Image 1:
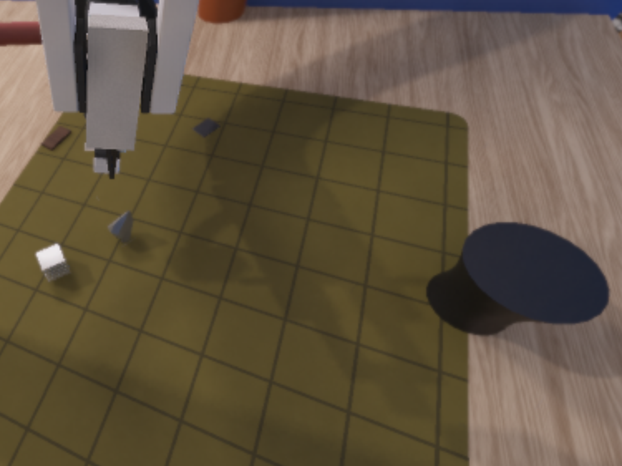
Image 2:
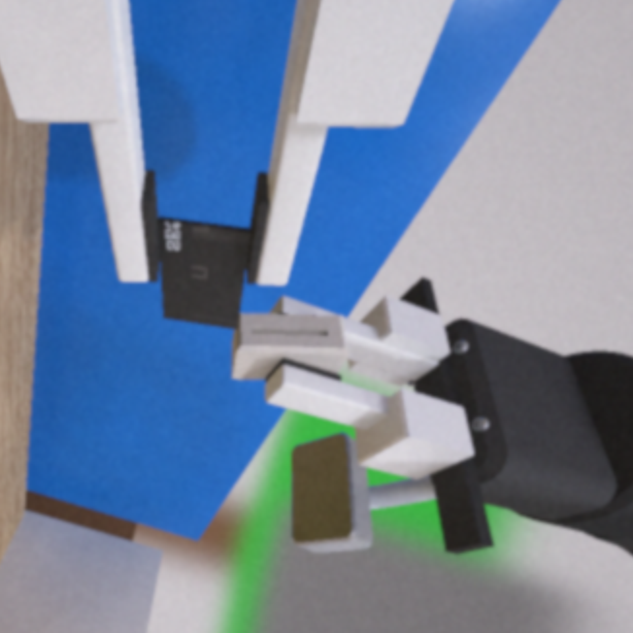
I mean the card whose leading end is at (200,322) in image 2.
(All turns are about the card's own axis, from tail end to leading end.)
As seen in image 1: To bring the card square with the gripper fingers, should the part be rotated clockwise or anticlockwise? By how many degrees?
Clockwise, 10 degrees

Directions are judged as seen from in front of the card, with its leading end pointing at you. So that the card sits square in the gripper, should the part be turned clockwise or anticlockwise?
Clockwise
